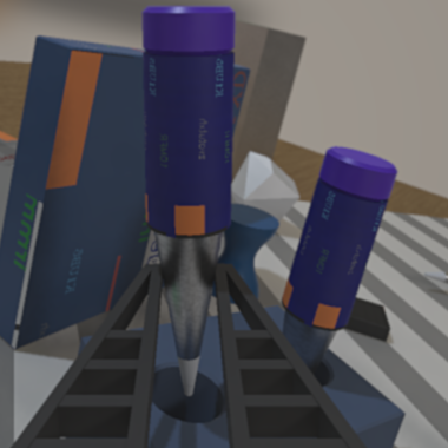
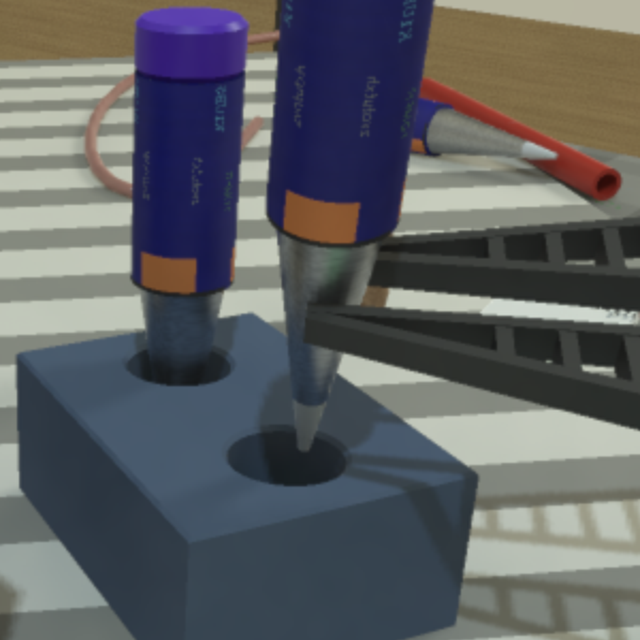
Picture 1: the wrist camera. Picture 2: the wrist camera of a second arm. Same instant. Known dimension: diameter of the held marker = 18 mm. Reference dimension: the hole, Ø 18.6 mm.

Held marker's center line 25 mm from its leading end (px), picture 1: [188, 295]
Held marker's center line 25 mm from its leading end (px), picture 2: [319, 317]
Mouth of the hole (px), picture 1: [186, 390]

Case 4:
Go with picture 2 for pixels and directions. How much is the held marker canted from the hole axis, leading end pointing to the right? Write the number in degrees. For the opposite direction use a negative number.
-1
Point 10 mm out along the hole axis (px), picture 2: [291, 396]

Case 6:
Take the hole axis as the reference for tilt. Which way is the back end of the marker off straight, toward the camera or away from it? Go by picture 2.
Toward the camera, by 13°.

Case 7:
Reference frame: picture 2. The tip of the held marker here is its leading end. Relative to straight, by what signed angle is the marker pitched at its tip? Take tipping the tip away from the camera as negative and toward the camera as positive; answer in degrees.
-13°
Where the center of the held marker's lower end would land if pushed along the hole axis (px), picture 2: [303, 455]
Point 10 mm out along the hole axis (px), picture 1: [196, 353]
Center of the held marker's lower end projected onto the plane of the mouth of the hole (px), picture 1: [187, 398]
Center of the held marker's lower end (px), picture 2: [303, 447]
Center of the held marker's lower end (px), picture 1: [188, 393]
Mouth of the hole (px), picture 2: [286, 454]

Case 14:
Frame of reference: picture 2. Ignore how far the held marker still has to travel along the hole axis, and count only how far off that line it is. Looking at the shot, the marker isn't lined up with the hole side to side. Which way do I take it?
Left

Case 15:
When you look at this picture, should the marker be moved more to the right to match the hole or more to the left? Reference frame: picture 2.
left
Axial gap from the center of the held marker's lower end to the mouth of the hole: 1.3 mm

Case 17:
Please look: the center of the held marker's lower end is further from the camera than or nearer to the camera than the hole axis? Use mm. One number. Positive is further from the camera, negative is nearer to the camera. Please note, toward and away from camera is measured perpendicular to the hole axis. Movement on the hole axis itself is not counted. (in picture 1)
-2.5

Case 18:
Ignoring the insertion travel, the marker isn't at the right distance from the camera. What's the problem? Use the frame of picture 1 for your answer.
It's too close to the camera.
